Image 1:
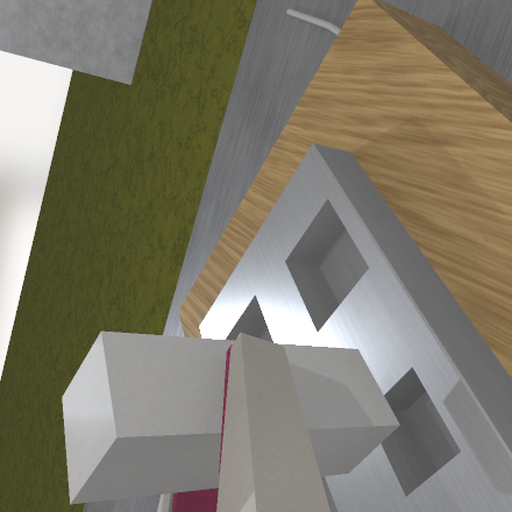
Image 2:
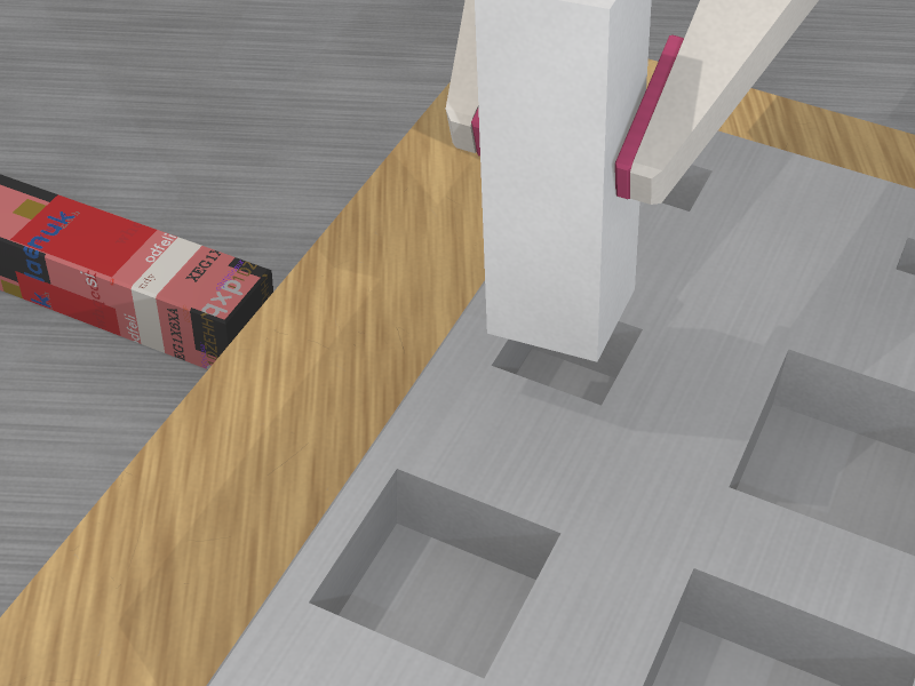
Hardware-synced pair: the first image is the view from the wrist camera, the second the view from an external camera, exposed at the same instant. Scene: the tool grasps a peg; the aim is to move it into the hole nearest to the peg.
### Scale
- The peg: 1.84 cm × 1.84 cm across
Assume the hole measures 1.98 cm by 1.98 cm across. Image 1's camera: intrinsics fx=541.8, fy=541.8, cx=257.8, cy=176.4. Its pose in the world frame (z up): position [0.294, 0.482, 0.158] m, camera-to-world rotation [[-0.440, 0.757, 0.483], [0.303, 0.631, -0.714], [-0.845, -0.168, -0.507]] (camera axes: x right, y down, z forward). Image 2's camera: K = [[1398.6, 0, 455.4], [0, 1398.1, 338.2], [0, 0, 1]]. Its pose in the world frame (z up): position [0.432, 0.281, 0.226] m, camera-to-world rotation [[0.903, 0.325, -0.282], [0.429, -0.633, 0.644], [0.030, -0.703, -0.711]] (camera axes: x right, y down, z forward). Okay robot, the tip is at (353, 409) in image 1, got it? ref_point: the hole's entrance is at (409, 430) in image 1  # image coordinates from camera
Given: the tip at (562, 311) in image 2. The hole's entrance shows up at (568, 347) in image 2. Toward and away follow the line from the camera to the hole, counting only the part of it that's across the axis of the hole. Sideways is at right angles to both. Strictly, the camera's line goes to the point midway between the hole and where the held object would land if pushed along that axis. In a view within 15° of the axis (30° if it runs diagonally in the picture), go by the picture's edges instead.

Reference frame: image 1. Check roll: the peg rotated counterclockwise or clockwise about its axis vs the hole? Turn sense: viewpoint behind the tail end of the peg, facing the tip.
Counterclockwise
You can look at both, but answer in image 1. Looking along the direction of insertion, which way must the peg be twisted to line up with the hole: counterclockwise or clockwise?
clockwise
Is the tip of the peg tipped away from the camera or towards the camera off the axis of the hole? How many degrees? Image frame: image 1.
4.7 degrees away
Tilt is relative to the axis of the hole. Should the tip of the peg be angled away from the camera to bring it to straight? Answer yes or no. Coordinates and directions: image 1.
no
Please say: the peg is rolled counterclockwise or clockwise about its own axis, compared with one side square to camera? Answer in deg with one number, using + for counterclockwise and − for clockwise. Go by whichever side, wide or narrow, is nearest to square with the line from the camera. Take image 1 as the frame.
31.7
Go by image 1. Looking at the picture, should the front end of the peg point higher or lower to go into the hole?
higher
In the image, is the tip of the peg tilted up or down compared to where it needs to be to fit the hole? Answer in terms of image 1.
down
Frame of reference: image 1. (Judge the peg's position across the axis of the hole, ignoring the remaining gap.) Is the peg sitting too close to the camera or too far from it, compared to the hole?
Too far
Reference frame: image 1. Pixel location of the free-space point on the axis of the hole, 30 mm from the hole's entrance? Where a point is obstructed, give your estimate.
(303, 441)
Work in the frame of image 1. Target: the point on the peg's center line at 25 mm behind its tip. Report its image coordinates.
(263, 411)
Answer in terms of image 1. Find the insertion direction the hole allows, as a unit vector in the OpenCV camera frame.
[0.85, 0.17, 0.51]
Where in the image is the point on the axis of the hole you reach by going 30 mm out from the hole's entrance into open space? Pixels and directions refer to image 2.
(585, 211)
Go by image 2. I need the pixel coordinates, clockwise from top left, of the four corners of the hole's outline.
(537, 293), (642, 329), (601, 405), (491, 365)
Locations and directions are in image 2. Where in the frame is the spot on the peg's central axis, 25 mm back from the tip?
(563, 184)
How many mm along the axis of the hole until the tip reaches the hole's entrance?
13.5 mm
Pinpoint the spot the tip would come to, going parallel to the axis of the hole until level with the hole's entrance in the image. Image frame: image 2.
(555, 368)
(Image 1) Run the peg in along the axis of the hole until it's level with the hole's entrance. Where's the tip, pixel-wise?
(397, 407)
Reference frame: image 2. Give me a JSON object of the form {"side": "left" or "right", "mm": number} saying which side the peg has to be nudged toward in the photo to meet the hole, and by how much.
{"side": "right", "mm": 1.7}
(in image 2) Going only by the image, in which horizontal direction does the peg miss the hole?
Leftward
